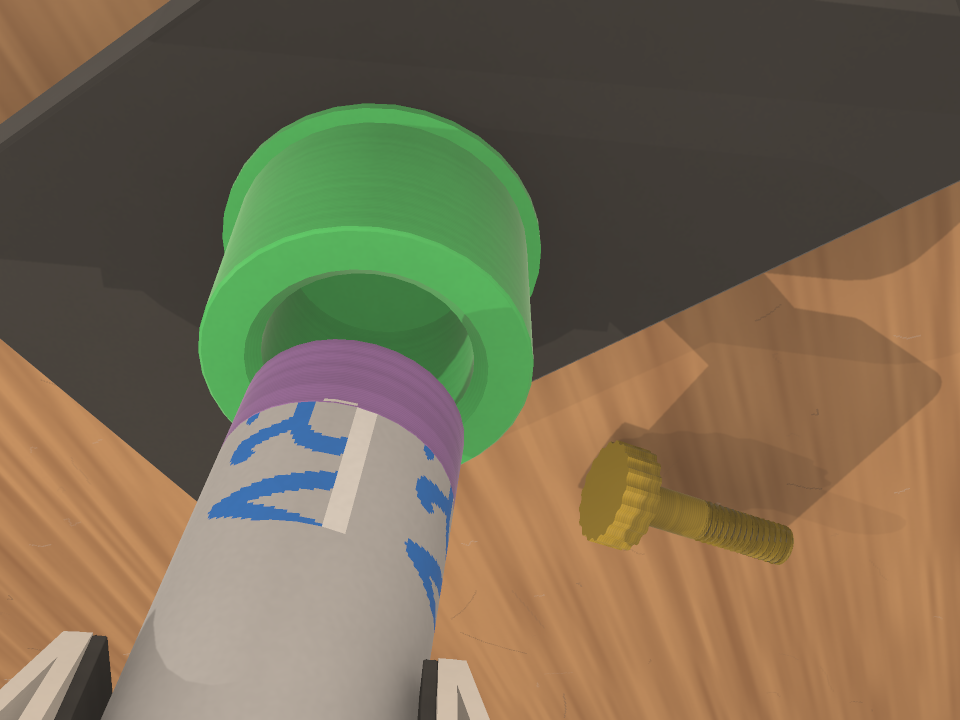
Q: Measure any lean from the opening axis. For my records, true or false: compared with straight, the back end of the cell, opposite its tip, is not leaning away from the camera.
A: True
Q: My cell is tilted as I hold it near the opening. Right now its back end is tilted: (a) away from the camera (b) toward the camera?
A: b
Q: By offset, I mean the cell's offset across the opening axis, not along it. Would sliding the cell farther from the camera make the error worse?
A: Yes
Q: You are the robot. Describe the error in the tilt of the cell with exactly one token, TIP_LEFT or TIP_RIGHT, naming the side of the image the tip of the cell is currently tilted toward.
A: TIP_RIGHT
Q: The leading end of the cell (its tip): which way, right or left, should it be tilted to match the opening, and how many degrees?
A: Left, 6°
